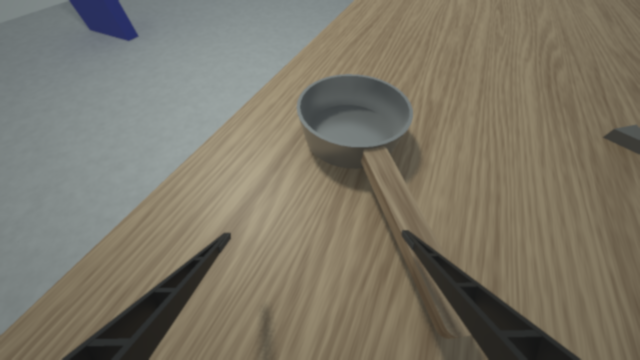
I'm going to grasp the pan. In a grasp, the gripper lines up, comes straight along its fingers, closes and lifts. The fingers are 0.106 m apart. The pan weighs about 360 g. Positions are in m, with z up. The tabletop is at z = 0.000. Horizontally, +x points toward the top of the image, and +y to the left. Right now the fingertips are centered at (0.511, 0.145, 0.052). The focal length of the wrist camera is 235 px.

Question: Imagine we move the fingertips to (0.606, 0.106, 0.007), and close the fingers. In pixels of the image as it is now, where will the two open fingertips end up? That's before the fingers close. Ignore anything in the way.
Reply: (303, 164) and (407, 163)

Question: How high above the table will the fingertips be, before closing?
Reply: 0.007 m

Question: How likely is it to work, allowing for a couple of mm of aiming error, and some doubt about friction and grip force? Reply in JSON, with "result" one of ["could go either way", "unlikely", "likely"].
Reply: {"result": "likely"}
